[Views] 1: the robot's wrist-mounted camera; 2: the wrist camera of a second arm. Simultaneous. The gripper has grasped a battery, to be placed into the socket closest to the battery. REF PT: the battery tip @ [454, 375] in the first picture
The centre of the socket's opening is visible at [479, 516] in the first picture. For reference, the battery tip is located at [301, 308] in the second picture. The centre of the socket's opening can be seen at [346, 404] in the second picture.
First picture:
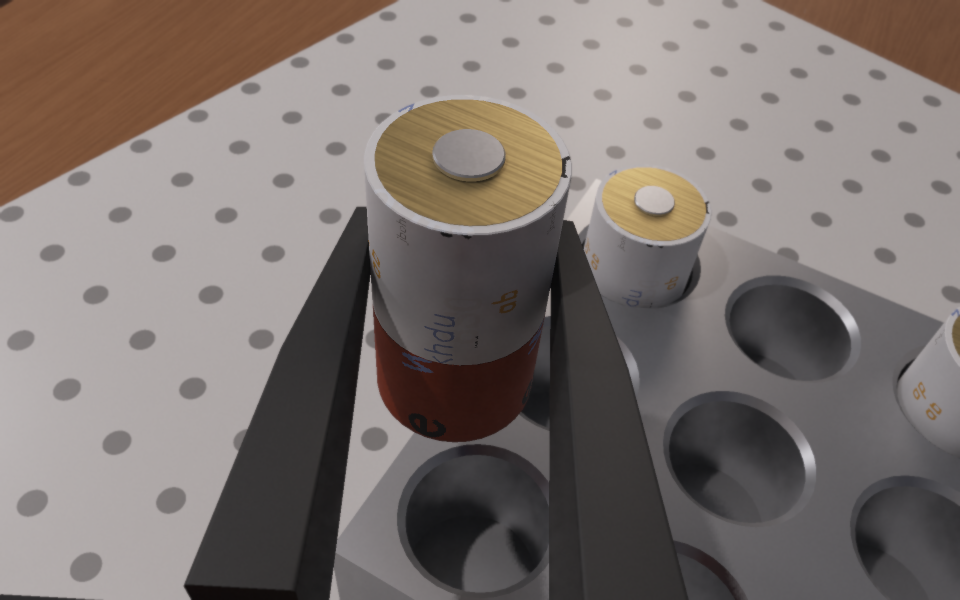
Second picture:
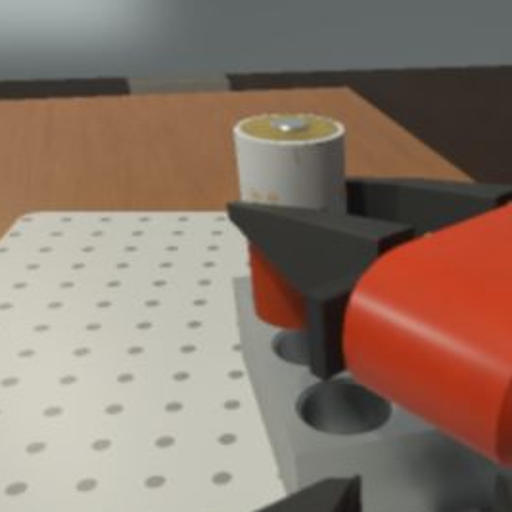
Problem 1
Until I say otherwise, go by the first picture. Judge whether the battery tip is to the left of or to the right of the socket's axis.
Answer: Left
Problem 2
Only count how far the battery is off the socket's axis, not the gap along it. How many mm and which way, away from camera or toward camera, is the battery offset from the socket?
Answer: 13.1 mm away from the camera.
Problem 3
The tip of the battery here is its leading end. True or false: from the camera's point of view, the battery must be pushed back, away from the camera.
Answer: False
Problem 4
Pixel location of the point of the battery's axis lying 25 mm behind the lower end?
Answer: [459, 301]
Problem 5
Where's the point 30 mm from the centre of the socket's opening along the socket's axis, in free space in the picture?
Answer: [487, 454]
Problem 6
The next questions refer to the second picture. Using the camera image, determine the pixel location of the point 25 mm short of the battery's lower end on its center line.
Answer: [297, 240]
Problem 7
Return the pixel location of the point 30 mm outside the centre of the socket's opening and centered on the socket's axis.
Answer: [345, 336]
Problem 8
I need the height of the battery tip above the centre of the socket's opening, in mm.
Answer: 39.1
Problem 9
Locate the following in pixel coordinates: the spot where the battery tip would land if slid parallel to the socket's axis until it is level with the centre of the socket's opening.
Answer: [307, 398]
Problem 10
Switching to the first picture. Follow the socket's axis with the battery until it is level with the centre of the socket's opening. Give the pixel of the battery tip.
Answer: [448, 464]
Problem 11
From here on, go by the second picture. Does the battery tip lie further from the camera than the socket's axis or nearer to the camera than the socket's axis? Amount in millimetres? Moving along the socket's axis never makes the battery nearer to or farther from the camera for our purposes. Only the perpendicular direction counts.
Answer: 5.1 mm further
